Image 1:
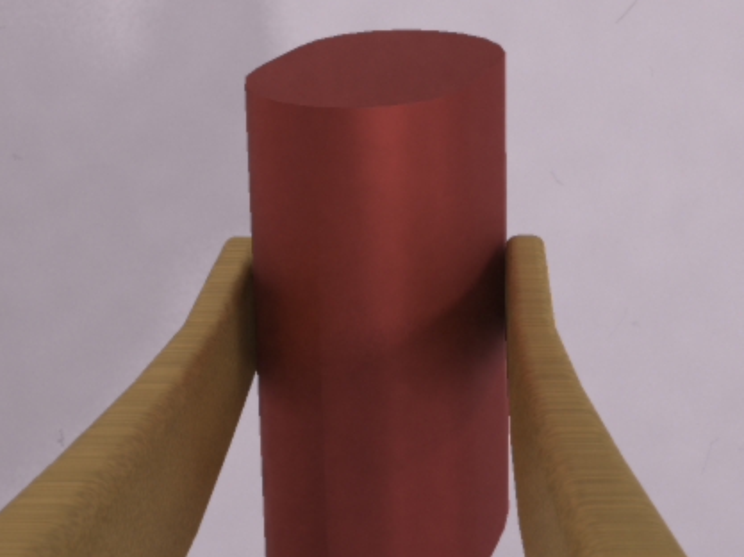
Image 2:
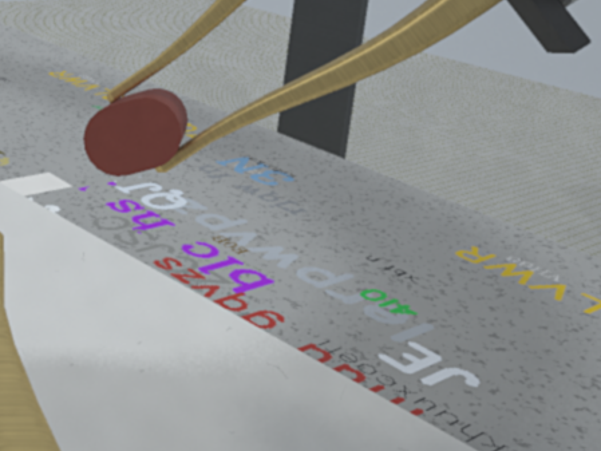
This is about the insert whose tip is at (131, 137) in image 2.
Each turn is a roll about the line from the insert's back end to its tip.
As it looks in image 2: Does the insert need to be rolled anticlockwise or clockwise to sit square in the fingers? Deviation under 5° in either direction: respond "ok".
anticlockwise
